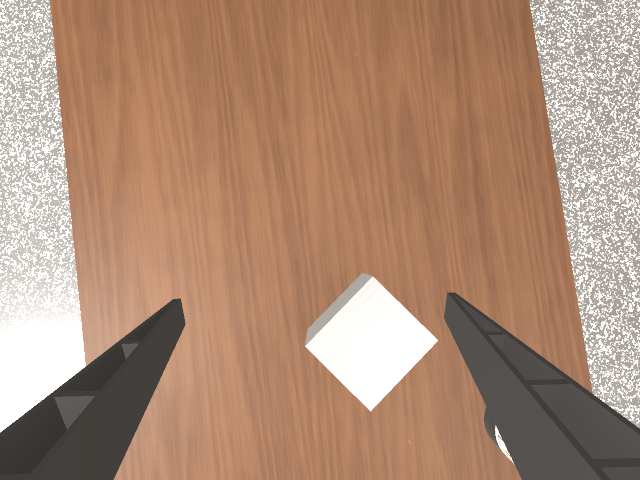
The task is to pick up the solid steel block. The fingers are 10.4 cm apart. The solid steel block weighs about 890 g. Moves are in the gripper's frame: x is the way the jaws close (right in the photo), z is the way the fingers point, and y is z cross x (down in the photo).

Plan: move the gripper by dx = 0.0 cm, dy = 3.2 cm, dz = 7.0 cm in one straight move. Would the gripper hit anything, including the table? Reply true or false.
true
